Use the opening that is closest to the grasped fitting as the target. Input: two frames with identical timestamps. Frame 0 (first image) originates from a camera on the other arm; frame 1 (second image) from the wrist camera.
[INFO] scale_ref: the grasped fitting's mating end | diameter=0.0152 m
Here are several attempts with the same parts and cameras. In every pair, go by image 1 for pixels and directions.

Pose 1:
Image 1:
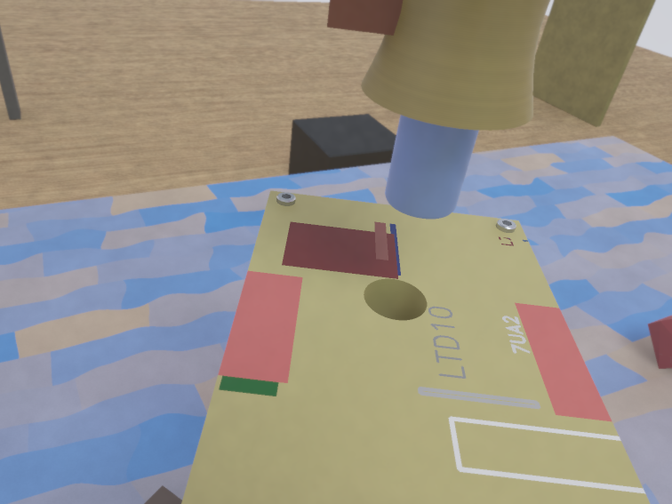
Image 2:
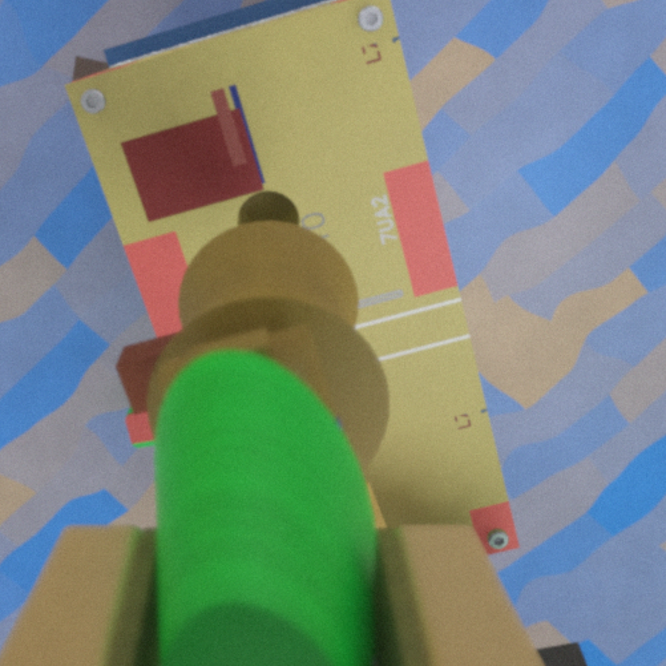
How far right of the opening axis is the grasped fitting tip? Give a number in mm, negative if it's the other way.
0.0
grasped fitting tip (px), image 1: [419, 201]
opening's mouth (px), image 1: [395, 298]
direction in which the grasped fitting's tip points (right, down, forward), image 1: [-0.10, 0.80, 0.60]
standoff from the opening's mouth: 27.3 mm

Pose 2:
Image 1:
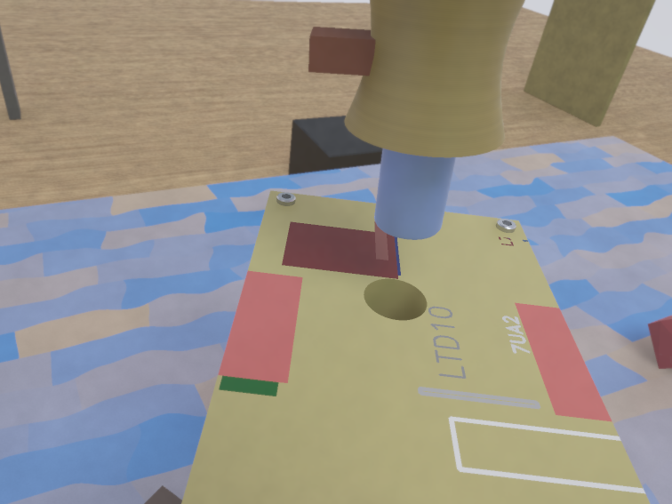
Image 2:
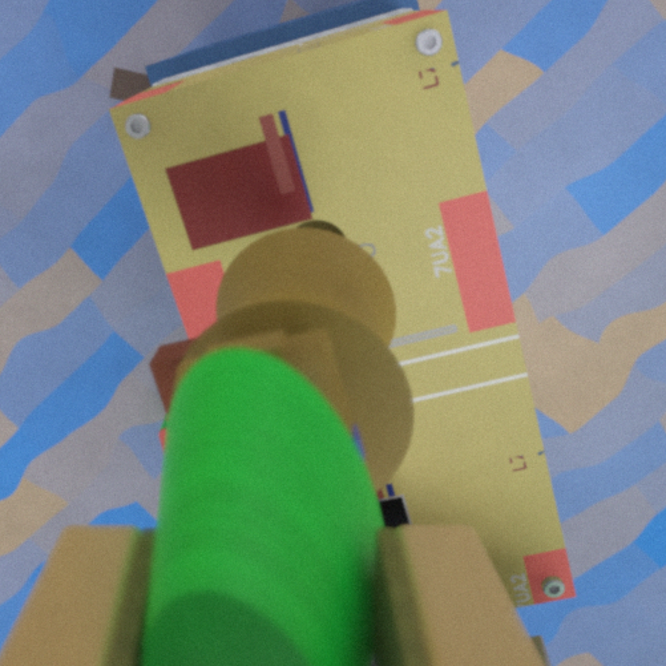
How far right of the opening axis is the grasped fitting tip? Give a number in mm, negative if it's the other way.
-1.5
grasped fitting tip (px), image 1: [407, 223]
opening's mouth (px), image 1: [395, 298]
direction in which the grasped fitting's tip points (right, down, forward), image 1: [-0.04, 0.82, 0.57]
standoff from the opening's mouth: 19.5 mm
